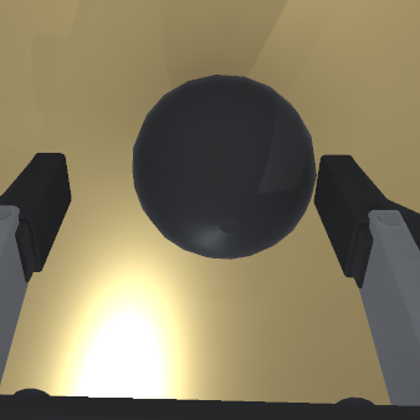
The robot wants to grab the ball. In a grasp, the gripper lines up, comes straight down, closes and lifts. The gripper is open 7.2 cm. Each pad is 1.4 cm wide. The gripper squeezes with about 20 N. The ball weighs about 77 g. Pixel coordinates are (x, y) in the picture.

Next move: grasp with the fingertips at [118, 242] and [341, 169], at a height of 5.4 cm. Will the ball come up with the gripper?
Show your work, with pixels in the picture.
Way in: clear.
The fingers overlap it by 0.8 cm from their tips.
They meet a corner or a slope.
That's too steep for friction to hold.
Answer: No
